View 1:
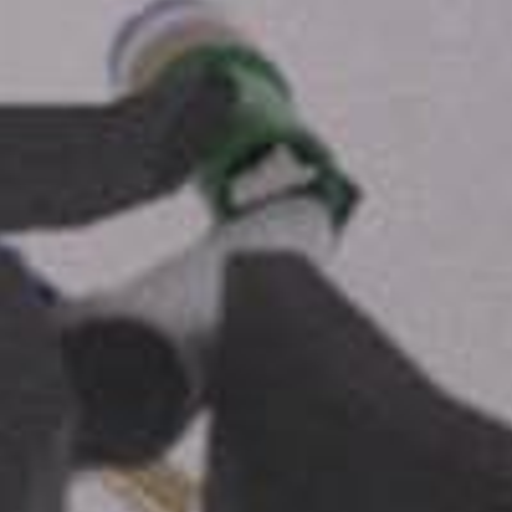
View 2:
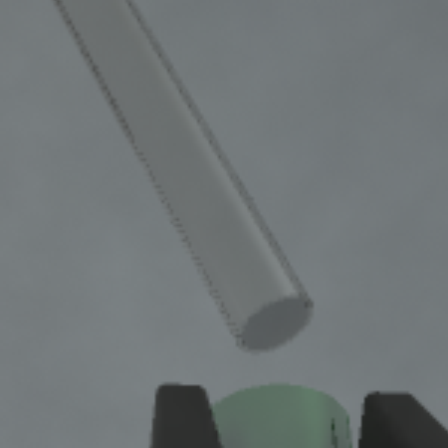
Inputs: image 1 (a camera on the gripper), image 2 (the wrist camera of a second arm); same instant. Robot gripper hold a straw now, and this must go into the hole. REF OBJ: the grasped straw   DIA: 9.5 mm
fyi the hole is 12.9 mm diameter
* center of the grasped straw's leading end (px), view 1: (291, 235)
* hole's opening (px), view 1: (273, 189)
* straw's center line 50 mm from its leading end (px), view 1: (257, 264)
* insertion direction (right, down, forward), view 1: [0.02, -0.38, 0.92]
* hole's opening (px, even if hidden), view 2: (273, 430)
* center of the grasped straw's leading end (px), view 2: (275, 324)
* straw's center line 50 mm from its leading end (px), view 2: (117, 45)
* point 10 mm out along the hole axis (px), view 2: (268, 358)
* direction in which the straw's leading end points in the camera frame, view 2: [0.33, 0.80, -0.50]
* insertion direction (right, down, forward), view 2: [-0.03, 0.84, -0.55]
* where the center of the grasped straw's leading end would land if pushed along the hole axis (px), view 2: (282, 421)
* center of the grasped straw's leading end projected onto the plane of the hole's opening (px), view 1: (267, 203)
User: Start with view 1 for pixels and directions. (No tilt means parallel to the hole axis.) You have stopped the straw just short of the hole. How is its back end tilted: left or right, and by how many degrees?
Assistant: Left, 17°
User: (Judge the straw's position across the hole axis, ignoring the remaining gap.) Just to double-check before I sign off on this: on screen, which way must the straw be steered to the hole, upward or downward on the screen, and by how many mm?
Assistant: Upward, 1.8 mm
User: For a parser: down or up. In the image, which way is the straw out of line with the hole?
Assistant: down
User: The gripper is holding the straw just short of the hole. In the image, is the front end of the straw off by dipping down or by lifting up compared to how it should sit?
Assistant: down
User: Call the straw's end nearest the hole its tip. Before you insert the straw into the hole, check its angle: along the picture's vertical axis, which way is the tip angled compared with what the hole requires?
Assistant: Down
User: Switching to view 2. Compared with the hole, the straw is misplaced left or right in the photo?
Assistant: Right
